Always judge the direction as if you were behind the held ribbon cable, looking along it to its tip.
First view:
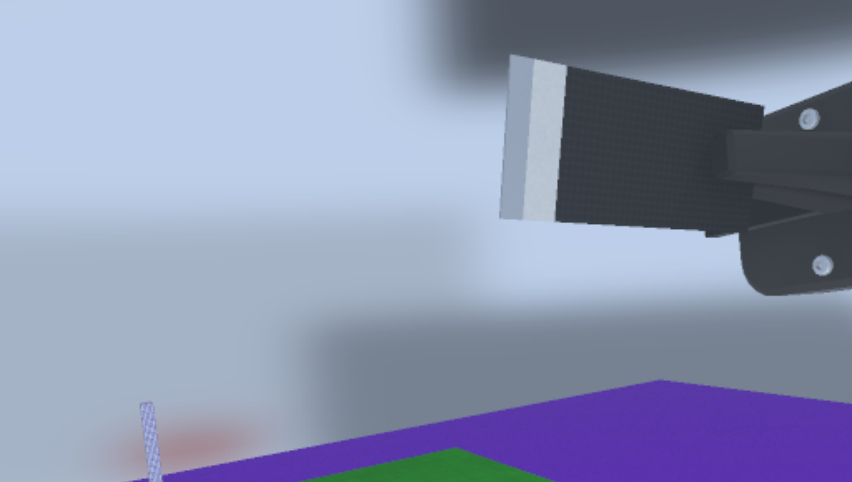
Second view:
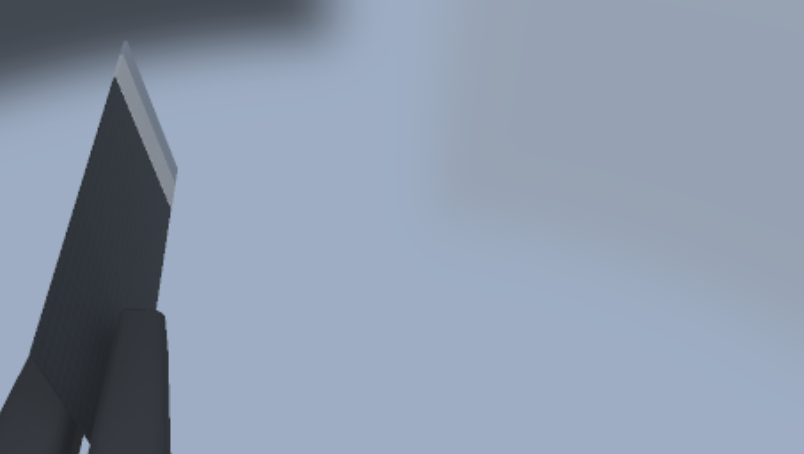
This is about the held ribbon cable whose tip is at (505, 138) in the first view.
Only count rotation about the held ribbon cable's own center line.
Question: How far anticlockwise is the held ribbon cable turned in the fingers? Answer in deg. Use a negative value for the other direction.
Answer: 15.1
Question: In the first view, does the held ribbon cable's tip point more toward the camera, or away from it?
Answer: Toward
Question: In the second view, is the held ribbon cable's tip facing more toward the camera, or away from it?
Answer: Away
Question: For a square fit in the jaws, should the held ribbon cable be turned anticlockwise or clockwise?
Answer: Clockwise
